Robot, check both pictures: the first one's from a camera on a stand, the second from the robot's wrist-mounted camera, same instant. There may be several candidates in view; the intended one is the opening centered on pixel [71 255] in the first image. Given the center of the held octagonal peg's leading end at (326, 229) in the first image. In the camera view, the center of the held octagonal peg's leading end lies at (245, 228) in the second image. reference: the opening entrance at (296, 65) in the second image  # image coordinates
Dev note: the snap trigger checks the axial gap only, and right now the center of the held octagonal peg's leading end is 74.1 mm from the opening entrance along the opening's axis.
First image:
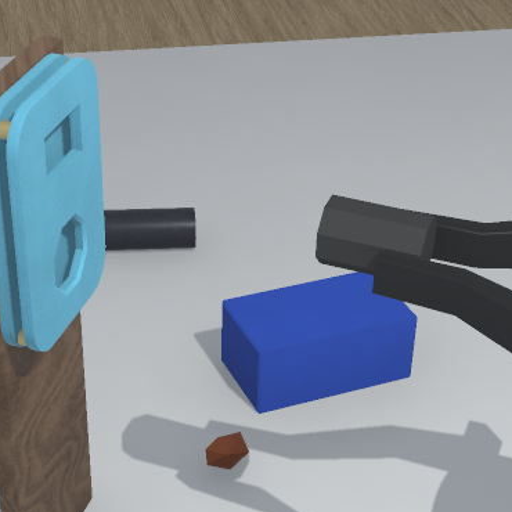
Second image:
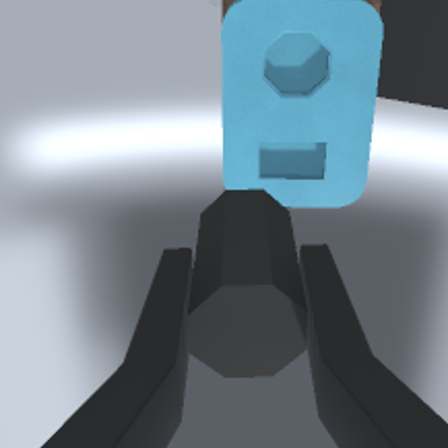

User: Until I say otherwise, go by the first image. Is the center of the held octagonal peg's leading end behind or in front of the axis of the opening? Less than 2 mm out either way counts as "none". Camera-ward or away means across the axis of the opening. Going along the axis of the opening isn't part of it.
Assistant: Behind
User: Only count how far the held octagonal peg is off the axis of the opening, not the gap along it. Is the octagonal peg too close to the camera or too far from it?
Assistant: Too far
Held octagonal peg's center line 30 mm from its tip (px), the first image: (426, 250)
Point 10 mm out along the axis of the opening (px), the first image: (102, 261)
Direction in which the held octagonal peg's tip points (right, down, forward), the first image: [-0.94, -0.24, 0.23]
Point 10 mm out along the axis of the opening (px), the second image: (298, 73)
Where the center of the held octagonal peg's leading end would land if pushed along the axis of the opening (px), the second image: (251, 108)
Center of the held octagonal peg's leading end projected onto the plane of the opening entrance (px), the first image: (88, 185)
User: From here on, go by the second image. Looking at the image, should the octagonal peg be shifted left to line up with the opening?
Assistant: No
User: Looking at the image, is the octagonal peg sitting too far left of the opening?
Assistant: Yes
